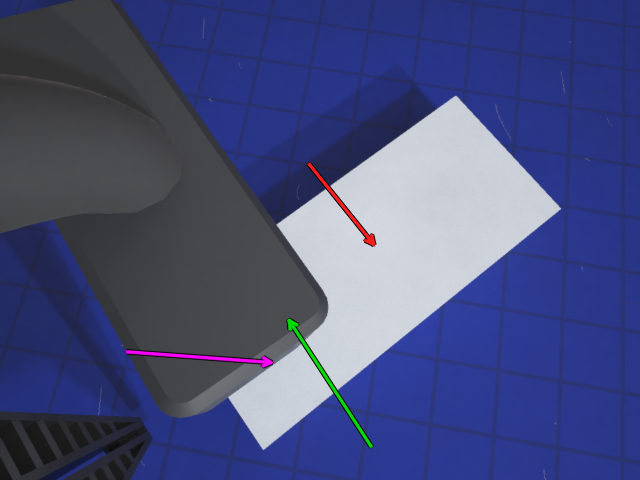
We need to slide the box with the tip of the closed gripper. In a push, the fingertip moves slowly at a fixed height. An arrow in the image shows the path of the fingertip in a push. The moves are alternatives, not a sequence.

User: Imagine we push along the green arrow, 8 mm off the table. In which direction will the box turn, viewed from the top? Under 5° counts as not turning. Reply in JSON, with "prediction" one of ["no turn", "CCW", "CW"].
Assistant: {"prediction": "CW"}

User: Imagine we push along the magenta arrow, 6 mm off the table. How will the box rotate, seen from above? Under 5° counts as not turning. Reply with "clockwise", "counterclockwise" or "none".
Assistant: counterclockwise
